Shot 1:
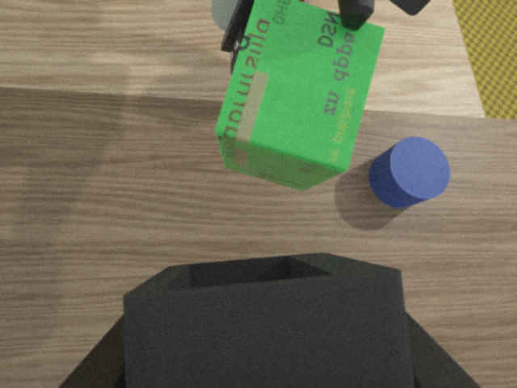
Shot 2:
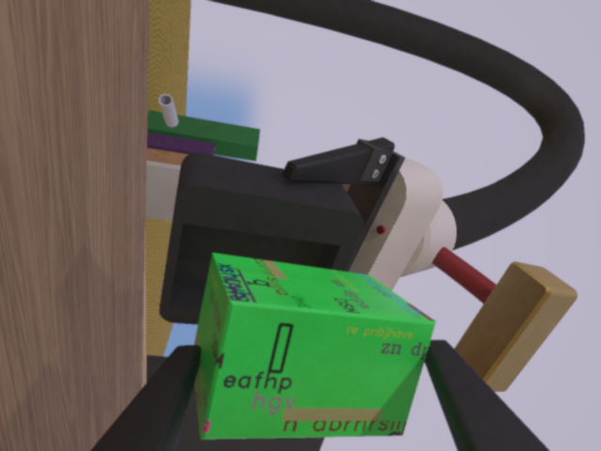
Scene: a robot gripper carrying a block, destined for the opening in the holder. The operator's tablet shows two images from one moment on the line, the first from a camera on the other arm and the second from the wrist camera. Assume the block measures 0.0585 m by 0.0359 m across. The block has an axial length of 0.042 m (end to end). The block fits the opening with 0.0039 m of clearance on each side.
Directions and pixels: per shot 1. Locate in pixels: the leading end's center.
(270,169)
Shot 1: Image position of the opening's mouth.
(243,268)
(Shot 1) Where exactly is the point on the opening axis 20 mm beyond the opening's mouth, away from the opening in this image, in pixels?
(239,210)
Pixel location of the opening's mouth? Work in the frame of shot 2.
(254,276)
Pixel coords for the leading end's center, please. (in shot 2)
(284,311)
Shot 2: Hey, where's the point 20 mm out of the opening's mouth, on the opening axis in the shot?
(259,309)
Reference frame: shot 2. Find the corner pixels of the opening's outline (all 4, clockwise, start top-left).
(182,223), (340,245), (311,319), (168,308)
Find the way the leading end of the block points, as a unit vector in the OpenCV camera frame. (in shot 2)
[-0.30, -0.21, 0.93]
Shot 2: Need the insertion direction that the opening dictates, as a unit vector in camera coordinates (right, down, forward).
[-0.18, -0.53, 0.83]
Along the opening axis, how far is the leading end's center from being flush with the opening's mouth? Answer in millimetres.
32.9 mm
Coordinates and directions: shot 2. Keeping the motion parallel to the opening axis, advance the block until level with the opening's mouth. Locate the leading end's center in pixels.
(272,257)
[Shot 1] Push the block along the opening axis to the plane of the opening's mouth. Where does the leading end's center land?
(278,267)
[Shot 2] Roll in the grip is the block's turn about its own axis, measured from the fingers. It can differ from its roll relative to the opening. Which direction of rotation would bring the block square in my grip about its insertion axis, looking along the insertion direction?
Counterclockwise
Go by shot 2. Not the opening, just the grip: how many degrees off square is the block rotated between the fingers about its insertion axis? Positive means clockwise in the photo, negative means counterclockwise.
15°
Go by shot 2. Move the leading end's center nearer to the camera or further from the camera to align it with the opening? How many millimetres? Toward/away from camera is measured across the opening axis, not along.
further, 8.7 mm
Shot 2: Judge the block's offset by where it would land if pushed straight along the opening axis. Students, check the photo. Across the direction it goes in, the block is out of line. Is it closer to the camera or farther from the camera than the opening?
Closer
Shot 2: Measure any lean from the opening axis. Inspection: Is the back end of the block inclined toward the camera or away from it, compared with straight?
The back end is inclined 18° toward the camera.
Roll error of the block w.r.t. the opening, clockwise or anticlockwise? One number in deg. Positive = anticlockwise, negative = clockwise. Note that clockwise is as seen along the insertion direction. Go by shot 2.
-2
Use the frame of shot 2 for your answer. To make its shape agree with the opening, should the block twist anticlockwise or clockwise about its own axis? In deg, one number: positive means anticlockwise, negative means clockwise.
2
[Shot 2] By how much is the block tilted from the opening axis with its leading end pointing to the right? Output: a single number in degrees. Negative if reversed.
-9
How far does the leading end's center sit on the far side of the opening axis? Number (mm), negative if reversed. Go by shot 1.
-4.3
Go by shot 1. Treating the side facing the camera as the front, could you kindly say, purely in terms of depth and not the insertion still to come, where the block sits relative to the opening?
In front of it
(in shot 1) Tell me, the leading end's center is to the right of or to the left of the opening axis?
right
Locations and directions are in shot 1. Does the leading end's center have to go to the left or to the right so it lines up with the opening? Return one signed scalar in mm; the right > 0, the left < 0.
-11.9
